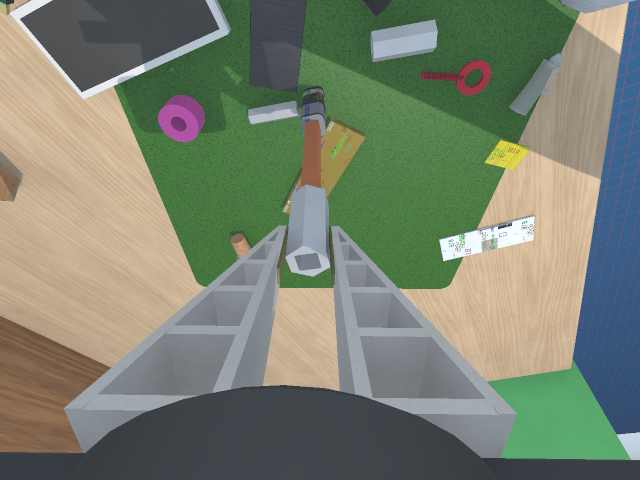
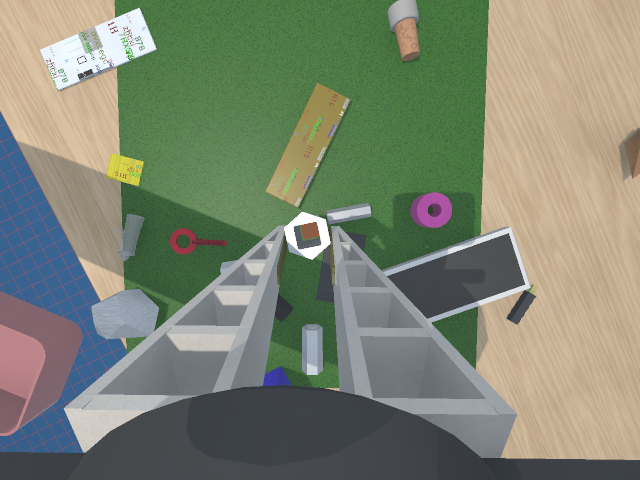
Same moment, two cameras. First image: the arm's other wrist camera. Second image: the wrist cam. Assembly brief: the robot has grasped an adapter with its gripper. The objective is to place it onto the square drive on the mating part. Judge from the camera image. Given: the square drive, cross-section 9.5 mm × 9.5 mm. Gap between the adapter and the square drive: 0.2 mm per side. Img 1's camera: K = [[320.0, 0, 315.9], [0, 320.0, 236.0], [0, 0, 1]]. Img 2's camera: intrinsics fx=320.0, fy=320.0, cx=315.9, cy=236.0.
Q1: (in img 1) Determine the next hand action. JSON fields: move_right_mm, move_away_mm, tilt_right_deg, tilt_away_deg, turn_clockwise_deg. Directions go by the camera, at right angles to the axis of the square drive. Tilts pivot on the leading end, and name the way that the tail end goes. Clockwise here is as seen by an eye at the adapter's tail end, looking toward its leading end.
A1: {"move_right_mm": 0.1, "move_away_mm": -0.1, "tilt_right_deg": 0, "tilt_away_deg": 0, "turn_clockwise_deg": 0}
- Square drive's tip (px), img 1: [311, 188]
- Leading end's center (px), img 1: [310, 199]
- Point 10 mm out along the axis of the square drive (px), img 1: [310, 199]
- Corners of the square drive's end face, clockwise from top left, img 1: [300, 182], [317, 179], [321, 193], [304, 196]
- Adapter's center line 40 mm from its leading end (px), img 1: [308, 256]
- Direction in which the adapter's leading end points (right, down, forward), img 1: [0.01, -0.69, 0.72]
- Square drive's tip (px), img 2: [309, 230]
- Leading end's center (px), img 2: [309, 230]
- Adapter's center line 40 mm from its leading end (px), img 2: [307, 235]
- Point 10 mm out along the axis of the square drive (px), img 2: [309, 230]
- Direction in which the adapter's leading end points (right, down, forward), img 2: [0.00, -0.07, 1.00]
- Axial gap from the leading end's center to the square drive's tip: 10.0 mm
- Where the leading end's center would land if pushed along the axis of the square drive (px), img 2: [310, 229]
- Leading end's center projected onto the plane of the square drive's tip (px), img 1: [310, 188]
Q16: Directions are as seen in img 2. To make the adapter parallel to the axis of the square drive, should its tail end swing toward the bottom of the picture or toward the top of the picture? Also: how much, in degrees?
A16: Up, 0.3°
